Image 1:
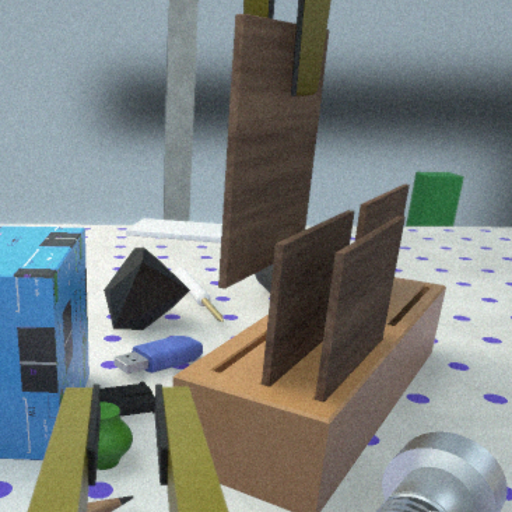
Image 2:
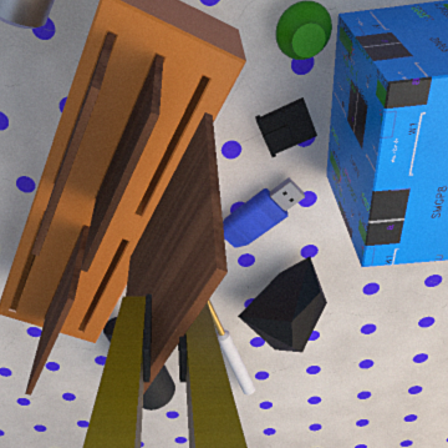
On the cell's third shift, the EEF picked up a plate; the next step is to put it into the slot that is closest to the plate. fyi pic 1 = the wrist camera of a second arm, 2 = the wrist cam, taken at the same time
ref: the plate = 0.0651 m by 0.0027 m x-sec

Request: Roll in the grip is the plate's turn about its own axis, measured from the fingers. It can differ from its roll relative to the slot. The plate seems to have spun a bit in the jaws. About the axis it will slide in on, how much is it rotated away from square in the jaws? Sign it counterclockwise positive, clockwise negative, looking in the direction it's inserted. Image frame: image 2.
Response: -24°

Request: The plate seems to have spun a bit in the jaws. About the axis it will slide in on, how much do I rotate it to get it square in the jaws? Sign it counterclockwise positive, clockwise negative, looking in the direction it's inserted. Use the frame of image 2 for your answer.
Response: 24°
